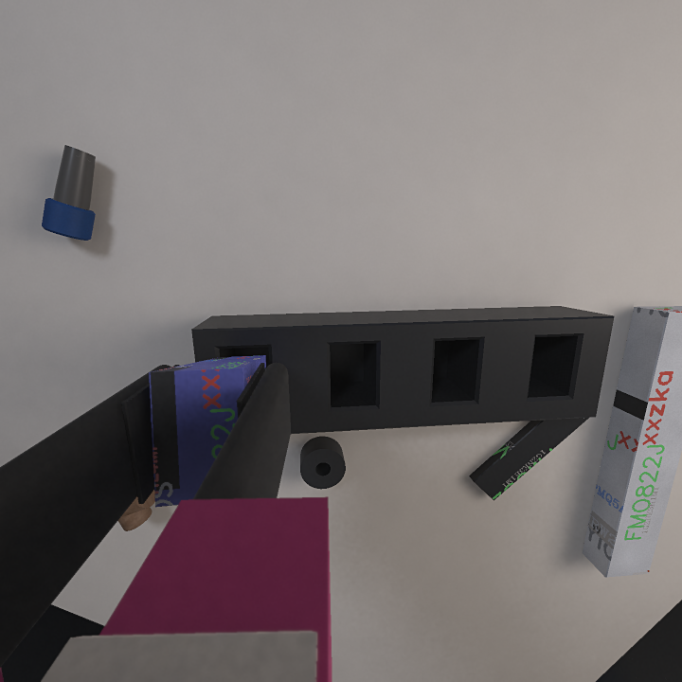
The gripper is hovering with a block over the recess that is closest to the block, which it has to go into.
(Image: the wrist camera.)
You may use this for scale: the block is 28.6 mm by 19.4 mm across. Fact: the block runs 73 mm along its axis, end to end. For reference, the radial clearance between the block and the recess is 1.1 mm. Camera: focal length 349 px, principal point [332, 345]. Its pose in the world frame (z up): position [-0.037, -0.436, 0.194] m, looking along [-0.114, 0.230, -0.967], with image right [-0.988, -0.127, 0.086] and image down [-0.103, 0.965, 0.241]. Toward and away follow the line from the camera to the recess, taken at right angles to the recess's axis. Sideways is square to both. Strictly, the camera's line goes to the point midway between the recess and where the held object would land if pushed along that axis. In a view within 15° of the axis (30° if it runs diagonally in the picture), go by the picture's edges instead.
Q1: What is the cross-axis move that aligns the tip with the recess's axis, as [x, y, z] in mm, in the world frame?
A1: [0.7, 0.4, 0.0]
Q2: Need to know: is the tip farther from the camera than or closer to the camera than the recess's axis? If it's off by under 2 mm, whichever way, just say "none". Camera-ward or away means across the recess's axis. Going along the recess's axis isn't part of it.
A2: none
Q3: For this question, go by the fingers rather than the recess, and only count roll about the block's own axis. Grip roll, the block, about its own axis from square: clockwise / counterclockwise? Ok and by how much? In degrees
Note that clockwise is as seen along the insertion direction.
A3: counterclockwise, 1°
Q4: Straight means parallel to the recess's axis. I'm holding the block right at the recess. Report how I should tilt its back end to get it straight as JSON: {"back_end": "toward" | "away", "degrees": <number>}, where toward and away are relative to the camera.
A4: {"back_end": "away", "degrees": 13}
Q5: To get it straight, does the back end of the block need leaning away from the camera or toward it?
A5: Away from the camera
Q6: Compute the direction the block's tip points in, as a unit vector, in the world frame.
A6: [0.01, 0.24, -0.97]
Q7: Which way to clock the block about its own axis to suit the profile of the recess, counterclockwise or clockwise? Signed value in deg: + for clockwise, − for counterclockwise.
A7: 0
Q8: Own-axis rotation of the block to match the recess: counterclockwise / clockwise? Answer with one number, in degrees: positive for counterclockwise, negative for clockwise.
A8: 0
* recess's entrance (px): [246, 381]
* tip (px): [243, 390]
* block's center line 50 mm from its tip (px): [220, 414]
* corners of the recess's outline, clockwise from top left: [218, 349], [268, 347], [272, 411], [224, 414]
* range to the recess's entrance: 16.4 cm
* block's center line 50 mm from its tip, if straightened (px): [215, 454]
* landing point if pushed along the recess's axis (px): [247, 381]
